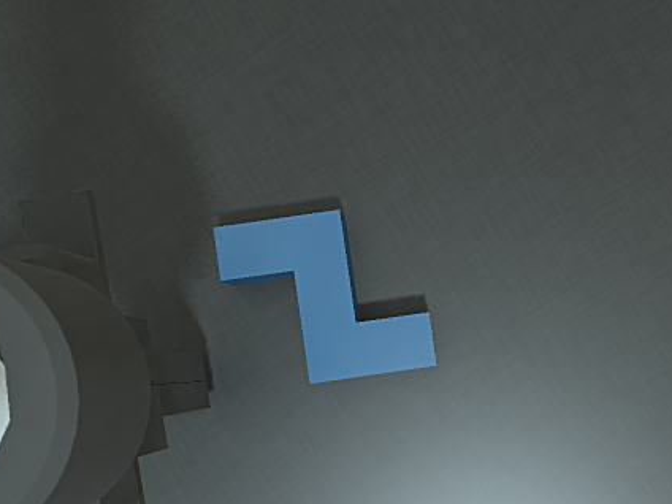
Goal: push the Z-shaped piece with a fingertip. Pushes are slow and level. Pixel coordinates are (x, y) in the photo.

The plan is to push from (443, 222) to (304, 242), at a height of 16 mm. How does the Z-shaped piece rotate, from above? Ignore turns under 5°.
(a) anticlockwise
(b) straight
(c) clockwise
a
